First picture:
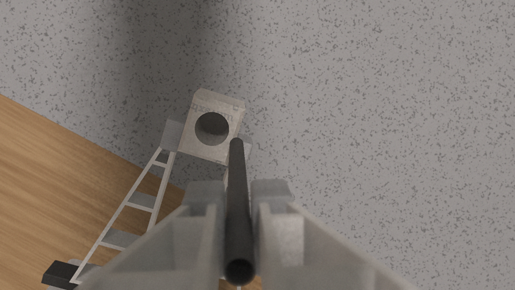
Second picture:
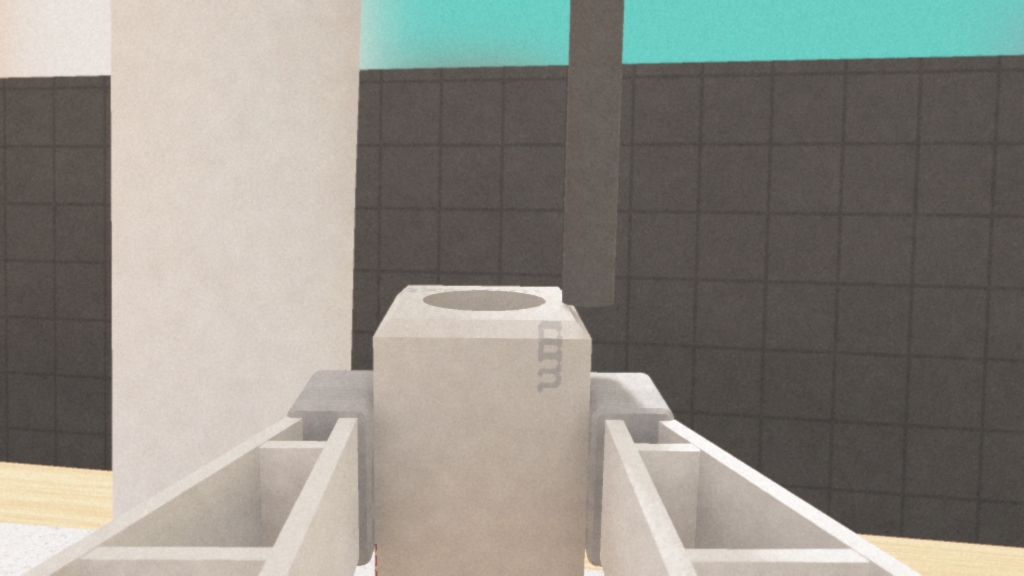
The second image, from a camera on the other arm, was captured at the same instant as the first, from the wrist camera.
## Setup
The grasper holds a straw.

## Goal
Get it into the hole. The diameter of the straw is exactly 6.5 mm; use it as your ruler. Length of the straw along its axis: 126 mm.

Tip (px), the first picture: [236, 144]
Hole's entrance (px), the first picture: [211, 129]
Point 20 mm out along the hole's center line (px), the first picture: [209, 136]
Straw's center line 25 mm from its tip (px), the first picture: [236, 156]
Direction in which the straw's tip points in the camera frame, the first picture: [-0.05, -0.20, 0.98]
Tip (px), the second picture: [587, 302]
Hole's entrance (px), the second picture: [484, 299]
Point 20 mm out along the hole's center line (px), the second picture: [486, 142]
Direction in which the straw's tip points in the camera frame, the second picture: [-0.02, 0.99, 0.16]
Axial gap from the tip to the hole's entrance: 0 mm
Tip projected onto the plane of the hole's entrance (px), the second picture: [587, 305]
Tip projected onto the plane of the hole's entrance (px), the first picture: [236, 144]
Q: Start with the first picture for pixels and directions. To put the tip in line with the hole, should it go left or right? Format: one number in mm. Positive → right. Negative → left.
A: -11
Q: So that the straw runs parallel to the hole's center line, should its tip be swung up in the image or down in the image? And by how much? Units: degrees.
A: 0 degrees
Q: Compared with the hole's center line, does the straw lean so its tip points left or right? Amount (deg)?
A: 0 degrees
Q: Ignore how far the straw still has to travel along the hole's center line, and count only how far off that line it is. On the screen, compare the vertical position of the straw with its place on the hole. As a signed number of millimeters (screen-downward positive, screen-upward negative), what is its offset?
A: +7 mm
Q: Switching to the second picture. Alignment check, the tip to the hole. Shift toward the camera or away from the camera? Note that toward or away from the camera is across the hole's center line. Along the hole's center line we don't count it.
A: Away
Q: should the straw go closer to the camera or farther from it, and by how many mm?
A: farther from the camera, 3 mm
